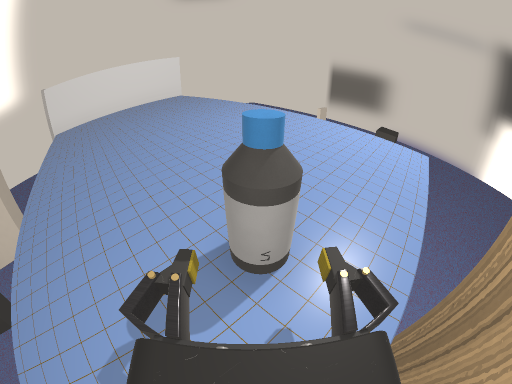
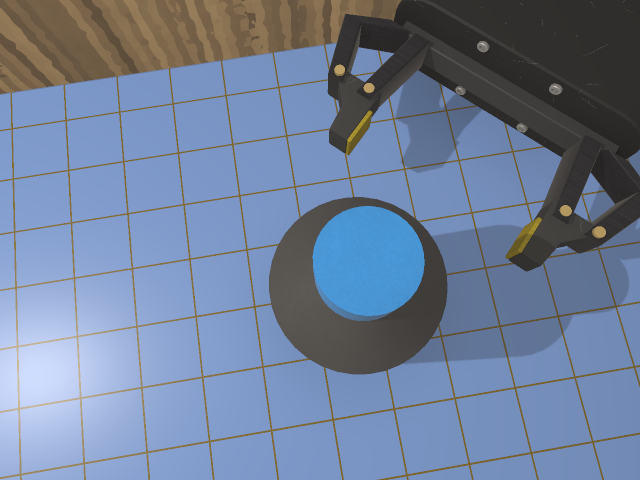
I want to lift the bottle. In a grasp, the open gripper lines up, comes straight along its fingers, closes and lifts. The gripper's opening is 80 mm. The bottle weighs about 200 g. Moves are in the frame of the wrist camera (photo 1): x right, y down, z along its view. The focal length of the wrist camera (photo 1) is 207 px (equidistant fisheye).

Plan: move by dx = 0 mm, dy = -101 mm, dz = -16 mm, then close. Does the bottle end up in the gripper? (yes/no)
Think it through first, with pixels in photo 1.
Open fingertips: [193, 93] and [325, 94]
Their height above the table: 146 mm
Way in: clear.
Between the pads: nothing. They close 8 mm to the side of it.
Answer: no
